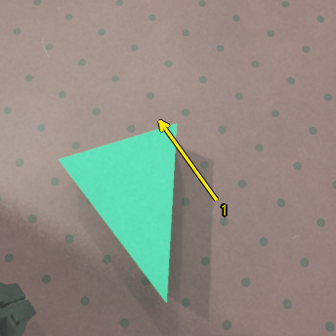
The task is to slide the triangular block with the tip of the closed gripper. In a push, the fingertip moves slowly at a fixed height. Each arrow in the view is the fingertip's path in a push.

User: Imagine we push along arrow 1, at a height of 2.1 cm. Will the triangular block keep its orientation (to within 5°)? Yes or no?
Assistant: No
